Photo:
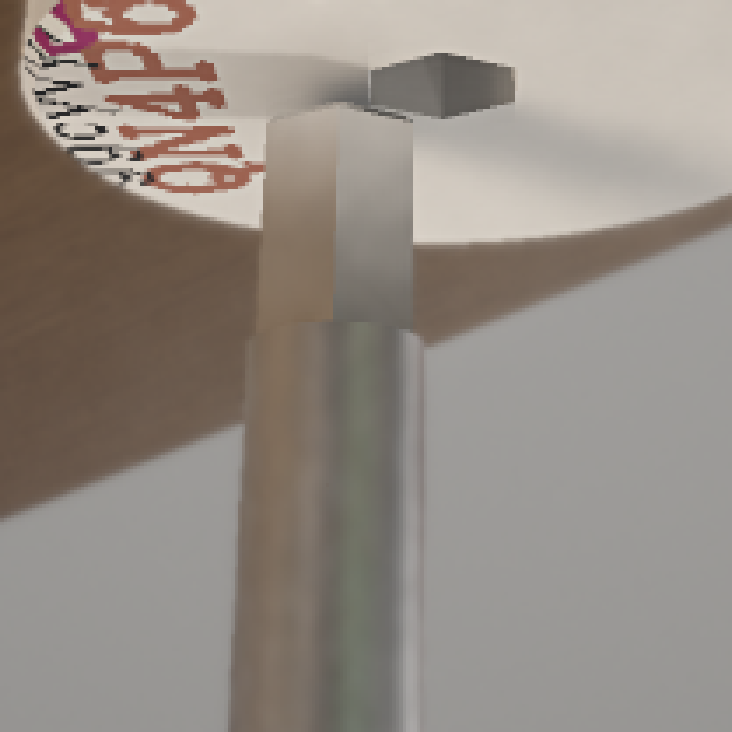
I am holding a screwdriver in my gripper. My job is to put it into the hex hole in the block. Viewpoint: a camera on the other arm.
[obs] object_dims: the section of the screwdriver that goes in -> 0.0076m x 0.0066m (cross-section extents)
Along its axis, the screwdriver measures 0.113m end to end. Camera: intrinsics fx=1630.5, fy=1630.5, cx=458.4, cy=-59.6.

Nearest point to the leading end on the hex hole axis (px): (443, 126)
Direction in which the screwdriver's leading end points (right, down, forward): [-0.01, -0.88, 0.48]
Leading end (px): (342, 129)
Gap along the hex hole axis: 2.0 mm
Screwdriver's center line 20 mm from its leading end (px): (329, 593)
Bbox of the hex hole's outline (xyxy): [367, 53, 517, 117]
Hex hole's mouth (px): (442, 86)
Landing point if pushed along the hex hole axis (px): (342, 89)
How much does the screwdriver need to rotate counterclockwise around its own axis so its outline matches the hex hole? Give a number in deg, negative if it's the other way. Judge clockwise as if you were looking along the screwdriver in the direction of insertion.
2
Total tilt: 1°
